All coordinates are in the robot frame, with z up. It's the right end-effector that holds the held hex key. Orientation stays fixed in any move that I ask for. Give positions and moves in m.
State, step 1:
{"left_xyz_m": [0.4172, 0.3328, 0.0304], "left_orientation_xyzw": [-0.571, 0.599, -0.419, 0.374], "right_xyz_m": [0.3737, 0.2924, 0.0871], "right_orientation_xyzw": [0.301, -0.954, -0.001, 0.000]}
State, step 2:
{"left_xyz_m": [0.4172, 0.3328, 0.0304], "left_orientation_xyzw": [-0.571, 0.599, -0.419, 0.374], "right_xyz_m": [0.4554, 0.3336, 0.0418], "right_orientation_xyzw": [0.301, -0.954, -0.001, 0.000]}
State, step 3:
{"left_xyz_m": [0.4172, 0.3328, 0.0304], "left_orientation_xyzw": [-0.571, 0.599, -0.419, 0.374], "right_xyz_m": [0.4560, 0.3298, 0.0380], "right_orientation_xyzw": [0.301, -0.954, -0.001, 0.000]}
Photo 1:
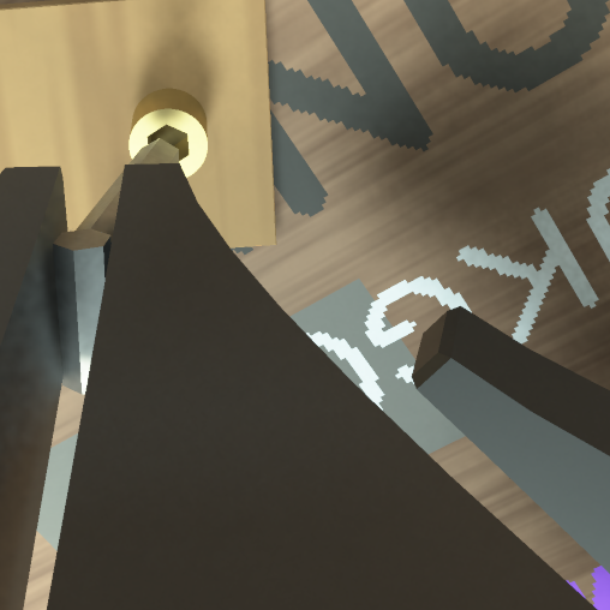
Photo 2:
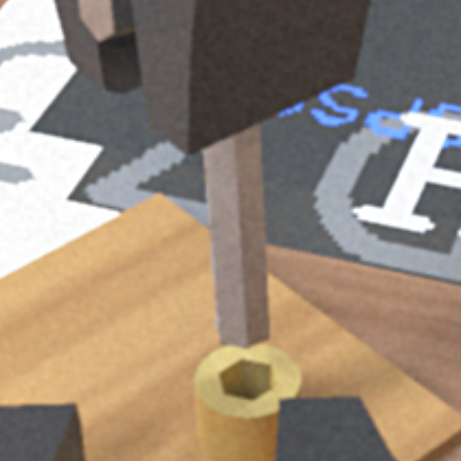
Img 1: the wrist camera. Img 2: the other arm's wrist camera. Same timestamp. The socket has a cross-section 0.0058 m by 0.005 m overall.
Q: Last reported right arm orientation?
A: [0.301, -0.954, -0.001, 0.000]

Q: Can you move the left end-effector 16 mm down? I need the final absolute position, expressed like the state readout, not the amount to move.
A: [0.4172, 0.3328, 0.0144]
